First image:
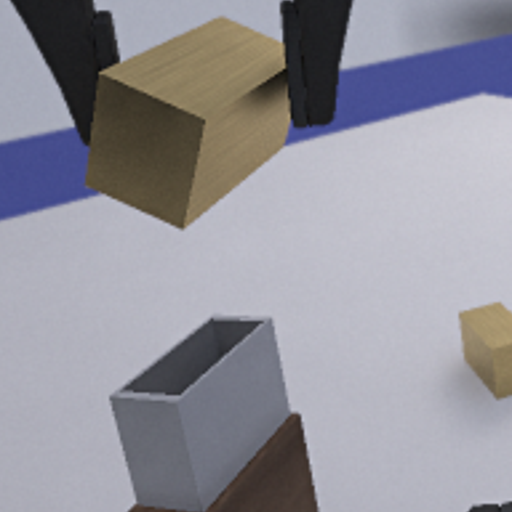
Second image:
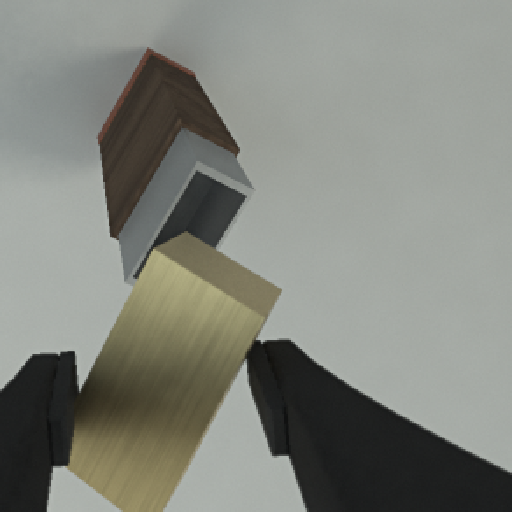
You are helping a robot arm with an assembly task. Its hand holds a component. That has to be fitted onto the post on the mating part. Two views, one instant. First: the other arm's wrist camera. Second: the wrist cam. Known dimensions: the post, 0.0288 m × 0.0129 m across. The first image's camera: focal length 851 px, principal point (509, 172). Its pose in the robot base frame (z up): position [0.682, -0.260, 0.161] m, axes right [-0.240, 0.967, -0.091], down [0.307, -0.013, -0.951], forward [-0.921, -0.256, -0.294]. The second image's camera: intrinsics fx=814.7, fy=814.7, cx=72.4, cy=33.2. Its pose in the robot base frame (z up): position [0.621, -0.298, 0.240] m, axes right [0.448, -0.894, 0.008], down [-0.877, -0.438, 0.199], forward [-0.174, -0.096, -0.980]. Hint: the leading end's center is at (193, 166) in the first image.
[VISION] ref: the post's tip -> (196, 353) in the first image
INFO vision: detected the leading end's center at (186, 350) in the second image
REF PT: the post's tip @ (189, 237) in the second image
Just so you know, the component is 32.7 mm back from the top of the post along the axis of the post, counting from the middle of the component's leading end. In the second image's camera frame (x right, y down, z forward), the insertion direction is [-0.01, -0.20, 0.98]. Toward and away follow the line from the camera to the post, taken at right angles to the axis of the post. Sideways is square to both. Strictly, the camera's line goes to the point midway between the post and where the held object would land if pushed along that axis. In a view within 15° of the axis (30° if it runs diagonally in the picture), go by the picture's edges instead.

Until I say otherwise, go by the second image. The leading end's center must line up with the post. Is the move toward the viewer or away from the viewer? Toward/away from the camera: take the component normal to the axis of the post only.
Toward
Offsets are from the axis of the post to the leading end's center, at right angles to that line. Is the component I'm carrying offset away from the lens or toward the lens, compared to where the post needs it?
It's offset away from the lens.
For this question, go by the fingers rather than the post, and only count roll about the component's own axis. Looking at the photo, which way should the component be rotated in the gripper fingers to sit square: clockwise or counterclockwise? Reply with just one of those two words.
counterclockwise
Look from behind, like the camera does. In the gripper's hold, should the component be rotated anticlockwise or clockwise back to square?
It should be rotated anticlockwise by 33 degrees.
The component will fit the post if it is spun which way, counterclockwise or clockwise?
clockwise
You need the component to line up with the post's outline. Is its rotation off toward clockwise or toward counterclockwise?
It's off toward counterclockwise.
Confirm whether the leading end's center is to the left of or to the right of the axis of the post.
Left
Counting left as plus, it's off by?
6 mm
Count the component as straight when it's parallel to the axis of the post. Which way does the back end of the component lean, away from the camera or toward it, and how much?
Toward the camera, 23 degrees.
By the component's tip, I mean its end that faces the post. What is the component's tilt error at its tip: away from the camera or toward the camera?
The tip is off by 23° away from the camera.
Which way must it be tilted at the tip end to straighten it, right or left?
left
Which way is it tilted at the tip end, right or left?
right
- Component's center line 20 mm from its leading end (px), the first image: (214, 62)
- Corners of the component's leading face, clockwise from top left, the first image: (84, 187), (202, 112), (283, 149), (182, 231)
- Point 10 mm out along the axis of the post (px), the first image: (185, 302)
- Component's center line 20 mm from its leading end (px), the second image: (152, 388)
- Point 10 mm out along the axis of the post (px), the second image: (197, 261)
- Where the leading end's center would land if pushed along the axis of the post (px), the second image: (161, 254)
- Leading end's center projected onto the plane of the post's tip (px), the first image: (229, 339)
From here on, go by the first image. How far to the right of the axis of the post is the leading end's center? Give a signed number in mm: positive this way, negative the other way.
6
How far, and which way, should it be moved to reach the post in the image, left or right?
6 mm left
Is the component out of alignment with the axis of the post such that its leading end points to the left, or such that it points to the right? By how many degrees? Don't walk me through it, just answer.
Left, 18°
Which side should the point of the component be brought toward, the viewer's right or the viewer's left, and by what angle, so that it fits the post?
The viewer's right, 18°
